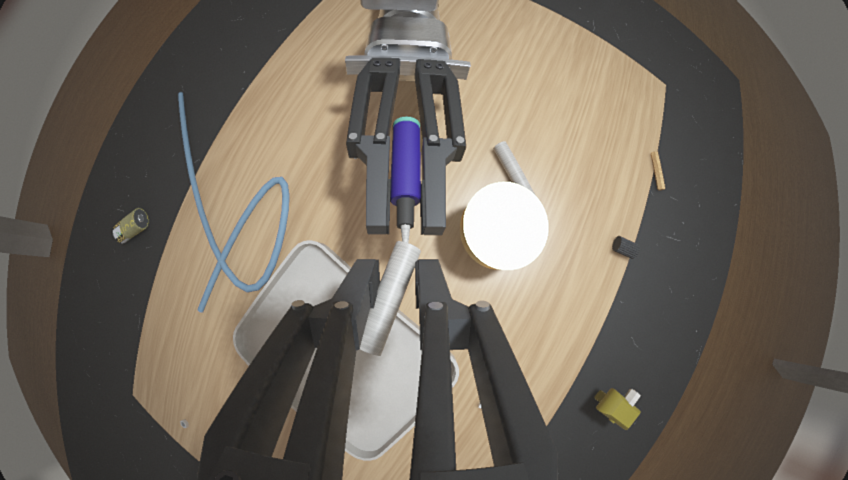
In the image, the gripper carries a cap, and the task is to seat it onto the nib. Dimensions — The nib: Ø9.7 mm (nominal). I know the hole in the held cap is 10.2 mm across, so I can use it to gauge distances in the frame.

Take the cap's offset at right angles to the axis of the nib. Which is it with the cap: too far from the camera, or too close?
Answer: Too close to the camera, 3.3 mm.
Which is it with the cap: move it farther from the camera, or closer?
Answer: Move it farther from the camera, 3.3 mm.
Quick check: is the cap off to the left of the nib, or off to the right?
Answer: It's off to the right.
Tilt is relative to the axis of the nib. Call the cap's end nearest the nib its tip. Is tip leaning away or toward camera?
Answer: toward
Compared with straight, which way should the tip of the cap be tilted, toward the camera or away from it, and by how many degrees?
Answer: Away from the camera, 4°
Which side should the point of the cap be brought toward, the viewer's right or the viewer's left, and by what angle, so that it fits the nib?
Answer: The viewer's left, 21°
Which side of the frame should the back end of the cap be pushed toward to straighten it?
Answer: Right
